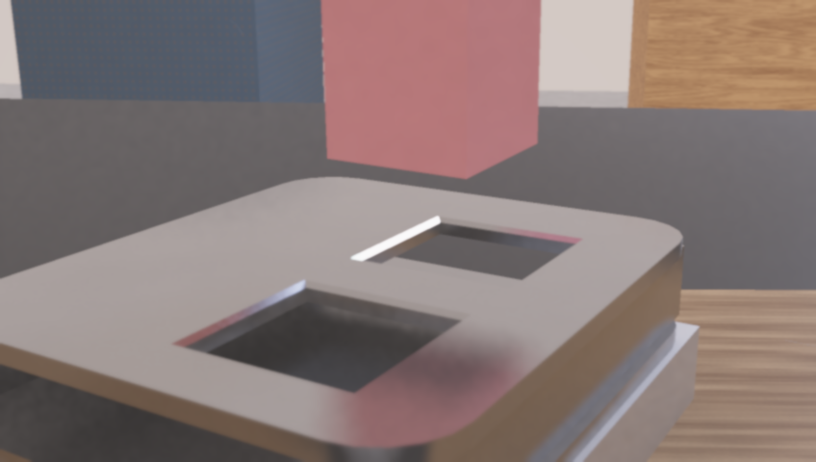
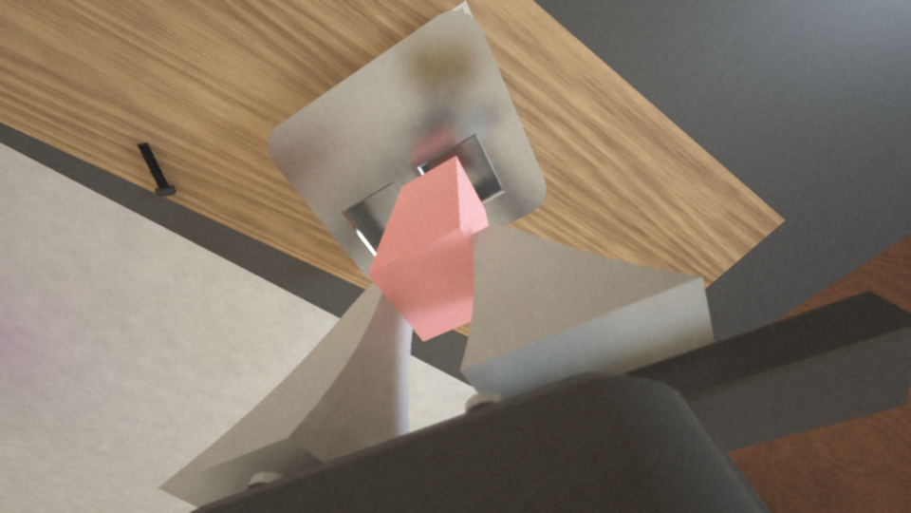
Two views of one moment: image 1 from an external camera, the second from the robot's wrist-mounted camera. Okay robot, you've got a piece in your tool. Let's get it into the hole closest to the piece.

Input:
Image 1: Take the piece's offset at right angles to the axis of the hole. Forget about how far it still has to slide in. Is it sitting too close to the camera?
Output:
Yes

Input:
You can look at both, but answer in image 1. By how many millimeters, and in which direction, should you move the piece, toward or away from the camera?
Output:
7.6 mm away from the camera

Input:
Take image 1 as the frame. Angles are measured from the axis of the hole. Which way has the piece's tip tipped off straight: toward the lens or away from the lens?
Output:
Away from the lens, by 2°.

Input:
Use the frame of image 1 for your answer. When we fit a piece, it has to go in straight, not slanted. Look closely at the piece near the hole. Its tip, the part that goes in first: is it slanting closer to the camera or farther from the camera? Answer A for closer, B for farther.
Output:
B

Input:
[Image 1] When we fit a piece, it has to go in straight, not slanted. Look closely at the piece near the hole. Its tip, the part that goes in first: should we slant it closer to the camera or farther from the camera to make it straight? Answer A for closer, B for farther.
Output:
A

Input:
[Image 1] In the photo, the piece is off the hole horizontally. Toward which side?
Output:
The left side

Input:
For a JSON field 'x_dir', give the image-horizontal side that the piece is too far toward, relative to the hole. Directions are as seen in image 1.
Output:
left

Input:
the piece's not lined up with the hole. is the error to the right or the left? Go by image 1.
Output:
to the left
